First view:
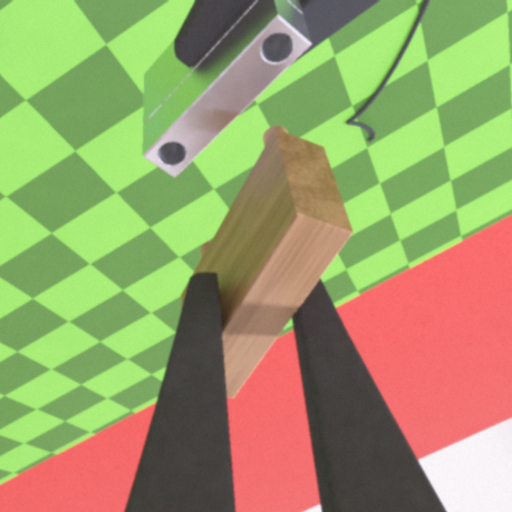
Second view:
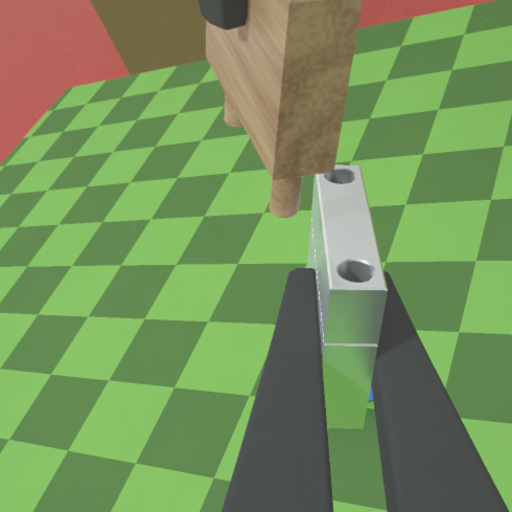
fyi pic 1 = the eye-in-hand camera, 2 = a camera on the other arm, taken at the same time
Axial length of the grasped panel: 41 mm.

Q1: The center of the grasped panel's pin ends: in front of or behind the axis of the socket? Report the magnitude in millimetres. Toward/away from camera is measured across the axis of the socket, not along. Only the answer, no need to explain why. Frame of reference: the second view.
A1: behind, 10.8 mm

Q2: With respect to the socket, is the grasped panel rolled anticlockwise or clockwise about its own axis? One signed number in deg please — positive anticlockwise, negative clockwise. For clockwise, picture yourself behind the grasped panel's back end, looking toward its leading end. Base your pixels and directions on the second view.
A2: 17

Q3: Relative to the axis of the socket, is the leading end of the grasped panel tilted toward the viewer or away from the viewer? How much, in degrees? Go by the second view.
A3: away, 4 deg

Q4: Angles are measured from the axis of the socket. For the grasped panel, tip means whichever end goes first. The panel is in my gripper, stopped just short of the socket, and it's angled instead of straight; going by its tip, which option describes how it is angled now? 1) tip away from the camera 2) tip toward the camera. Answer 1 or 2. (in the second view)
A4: 1

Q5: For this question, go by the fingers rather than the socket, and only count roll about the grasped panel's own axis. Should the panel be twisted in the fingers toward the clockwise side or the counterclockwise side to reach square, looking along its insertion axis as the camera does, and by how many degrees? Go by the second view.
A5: the counterclockwise side, 23 degrees

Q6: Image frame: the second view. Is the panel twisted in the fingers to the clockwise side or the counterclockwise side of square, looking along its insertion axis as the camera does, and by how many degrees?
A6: the clockwise side, 23 degrees

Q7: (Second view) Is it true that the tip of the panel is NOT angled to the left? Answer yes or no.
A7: no

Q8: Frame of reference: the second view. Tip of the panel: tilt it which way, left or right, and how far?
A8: 3° to the right

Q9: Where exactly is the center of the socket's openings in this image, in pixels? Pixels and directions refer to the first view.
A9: (221, 104)

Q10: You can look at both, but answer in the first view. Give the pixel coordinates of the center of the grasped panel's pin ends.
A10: (241, 195)

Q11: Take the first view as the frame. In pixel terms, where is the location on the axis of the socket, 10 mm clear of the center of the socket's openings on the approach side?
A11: (224, 131)

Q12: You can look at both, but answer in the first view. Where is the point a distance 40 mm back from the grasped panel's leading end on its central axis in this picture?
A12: (260, 313)

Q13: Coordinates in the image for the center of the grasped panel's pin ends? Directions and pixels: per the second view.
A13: (258, 163)

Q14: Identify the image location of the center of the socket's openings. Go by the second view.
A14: (347, 218)

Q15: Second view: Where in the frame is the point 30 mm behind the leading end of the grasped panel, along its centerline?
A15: (270, 13)

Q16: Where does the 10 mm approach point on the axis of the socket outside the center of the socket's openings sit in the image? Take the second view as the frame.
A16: (352, 172)

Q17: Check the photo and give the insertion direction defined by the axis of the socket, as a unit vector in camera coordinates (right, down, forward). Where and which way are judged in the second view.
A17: [0.02, 0.76, 0.65]

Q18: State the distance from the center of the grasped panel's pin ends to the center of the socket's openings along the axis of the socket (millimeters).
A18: 4.9 mm

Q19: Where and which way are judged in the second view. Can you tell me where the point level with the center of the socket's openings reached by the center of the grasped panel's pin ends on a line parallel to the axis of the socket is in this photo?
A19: (257, 184)

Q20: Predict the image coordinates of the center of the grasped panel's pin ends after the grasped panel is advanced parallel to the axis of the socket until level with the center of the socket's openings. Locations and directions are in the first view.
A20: (239, 182)

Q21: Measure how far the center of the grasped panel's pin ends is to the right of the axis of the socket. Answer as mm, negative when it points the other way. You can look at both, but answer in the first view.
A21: 1.9

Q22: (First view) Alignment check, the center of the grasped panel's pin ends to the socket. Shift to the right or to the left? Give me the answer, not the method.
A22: left

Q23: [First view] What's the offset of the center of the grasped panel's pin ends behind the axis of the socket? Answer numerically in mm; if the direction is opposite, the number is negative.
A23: 20.9

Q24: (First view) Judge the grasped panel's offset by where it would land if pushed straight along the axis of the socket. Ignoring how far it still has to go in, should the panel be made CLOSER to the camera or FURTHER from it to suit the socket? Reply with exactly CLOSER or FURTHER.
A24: CLOSER

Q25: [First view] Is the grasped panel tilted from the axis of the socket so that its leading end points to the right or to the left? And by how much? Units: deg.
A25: left, 1 deg

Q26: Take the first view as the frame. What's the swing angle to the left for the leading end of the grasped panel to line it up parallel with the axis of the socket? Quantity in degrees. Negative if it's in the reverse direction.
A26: -1
